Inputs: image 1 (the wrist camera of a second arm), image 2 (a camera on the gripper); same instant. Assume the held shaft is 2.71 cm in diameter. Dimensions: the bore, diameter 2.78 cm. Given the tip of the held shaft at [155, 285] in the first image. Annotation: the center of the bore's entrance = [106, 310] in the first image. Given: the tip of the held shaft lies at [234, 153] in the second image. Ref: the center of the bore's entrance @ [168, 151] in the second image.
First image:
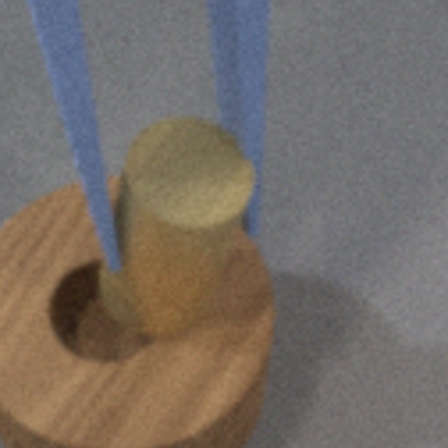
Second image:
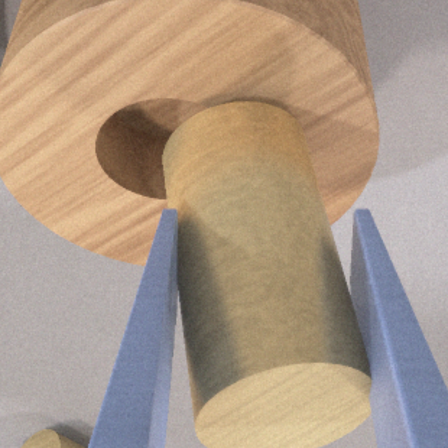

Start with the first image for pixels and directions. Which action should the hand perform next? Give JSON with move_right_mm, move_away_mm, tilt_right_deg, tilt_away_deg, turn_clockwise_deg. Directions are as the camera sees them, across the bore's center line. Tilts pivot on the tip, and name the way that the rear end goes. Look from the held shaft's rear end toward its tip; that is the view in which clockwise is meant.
{"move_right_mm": -12.0, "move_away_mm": -4.5, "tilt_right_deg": -9, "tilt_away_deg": 0, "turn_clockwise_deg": 0}
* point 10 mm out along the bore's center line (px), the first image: [104, 291]
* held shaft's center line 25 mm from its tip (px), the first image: [171, 232]
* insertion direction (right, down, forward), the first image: [0.04, 0.54, 0.84]
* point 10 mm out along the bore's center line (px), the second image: [165, 191]
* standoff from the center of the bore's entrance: 2.3 mm
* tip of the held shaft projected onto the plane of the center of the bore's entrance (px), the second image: [234, 144]
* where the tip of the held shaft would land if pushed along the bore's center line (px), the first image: [155, 289]
